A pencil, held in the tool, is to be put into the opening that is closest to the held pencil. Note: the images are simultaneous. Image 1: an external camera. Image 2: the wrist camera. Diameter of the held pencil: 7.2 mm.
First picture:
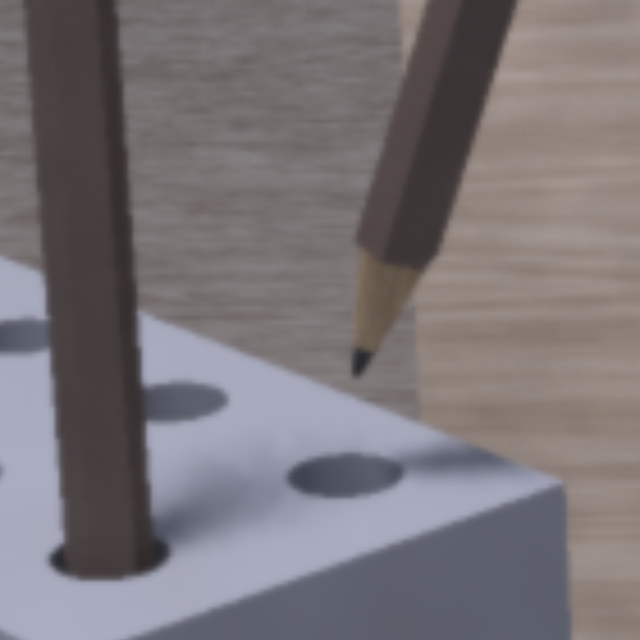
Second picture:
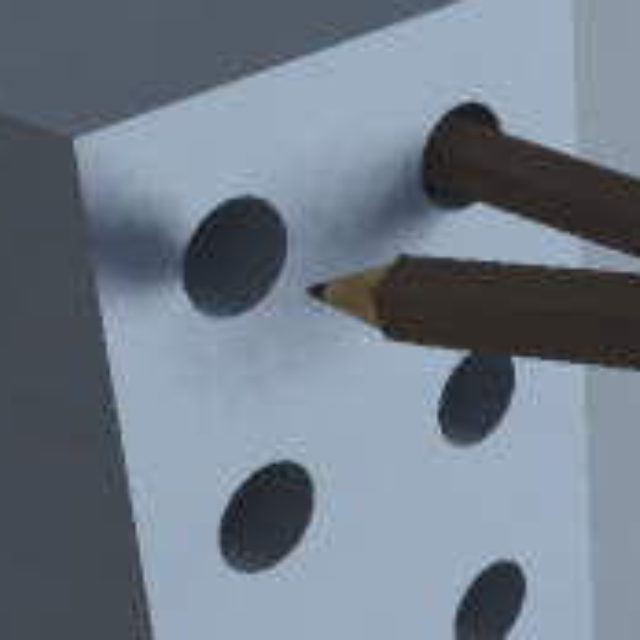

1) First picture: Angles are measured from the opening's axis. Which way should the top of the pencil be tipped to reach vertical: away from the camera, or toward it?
away

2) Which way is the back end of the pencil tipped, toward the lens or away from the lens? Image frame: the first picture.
Toward the lens

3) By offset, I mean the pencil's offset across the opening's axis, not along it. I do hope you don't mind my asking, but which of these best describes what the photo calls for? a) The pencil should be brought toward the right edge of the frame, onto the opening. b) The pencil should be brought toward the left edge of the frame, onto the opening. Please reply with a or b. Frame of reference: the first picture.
b

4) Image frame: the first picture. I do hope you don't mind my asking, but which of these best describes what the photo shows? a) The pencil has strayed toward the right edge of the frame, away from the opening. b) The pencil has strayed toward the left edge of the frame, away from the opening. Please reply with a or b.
a

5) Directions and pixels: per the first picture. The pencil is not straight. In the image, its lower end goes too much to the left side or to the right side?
left

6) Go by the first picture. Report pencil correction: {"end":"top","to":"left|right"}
{"end":"top","to":"left"}
